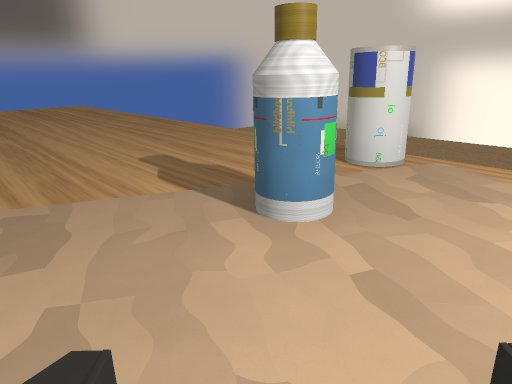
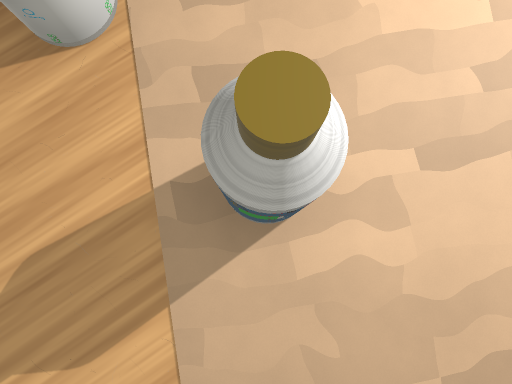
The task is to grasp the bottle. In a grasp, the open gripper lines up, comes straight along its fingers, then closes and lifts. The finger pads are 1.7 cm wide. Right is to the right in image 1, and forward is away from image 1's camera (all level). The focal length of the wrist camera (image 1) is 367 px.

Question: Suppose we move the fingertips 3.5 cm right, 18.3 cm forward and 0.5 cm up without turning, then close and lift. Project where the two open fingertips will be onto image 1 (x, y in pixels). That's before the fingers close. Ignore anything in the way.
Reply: (252, 173) and (387, 170)

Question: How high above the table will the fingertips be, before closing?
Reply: 2.9 cm

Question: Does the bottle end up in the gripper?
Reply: Yes.

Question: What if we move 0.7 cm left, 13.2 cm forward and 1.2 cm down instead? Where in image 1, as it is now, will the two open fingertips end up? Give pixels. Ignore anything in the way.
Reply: (185, 223) and (346, 219)

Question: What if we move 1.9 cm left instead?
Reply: (43, 375) and (418, 369)
